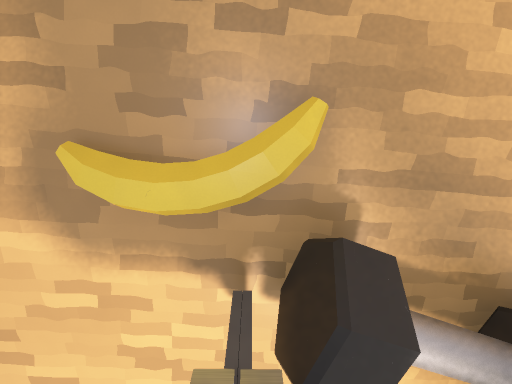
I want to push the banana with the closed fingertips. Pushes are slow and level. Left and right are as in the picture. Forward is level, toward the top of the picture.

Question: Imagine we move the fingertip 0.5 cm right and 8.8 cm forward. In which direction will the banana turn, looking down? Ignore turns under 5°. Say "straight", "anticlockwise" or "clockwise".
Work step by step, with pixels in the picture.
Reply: The push goes from [242, 304] to [251, 145].
In the picture, it goes mostly up.
The center of mass is at [197, 173].
The push's line passes right of the center of mass.
Pushing up, right of the center of mass, turns it counterclockwise.
Answer: anticlockwise
